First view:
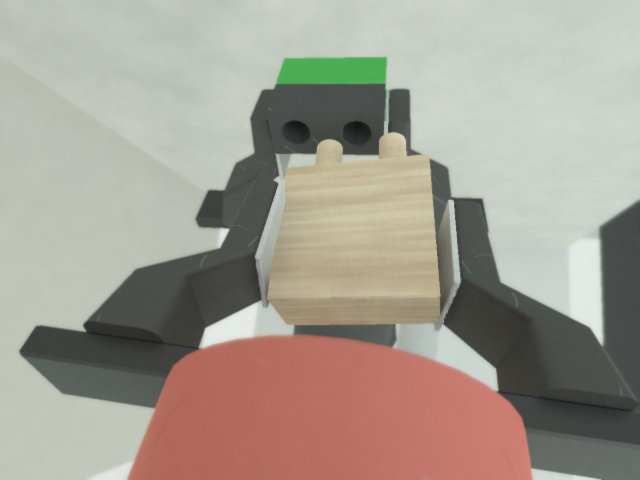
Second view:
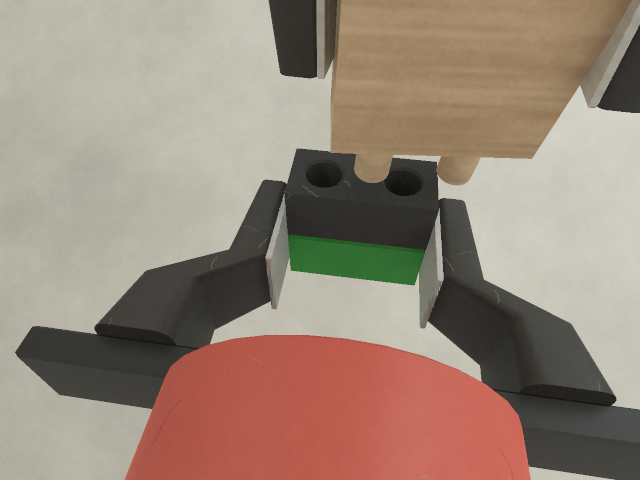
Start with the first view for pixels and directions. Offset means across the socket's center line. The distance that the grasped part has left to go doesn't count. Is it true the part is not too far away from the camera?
Yes
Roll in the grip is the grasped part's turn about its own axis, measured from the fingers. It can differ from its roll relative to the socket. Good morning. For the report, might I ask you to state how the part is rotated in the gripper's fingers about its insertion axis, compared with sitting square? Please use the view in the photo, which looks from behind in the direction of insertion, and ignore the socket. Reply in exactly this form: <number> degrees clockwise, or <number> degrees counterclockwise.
12 degrees counterclockwise
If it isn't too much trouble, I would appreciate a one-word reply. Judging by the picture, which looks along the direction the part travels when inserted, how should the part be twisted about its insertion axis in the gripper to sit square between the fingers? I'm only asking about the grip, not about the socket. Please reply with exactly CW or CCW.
CW
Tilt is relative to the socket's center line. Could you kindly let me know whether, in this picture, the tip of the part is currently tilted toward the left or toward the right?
The tip is tilted toward the left.
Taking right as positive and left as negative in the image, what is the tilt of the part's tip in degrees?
-3°
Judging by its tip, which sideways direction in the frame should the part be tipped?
Right
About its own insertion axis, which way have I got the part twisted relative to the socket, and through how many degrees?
Counterclockwise, through 7 degrees.
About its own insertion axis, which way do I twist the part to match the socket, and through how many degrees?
Clockwise, through 7 degrees.
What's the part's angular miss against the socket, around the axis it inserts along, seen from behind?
7 degrees counterclockwise
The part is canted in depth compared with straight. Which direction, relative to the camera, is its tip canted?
Toward the camera
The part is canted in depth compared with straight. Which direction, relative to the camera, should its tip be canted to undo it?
Away from the camera
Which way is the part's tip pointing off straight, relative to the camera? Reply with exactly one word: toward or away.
toward
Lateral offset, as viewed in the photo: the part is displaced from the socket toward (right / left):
Right
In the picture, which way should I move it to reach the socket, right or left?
left
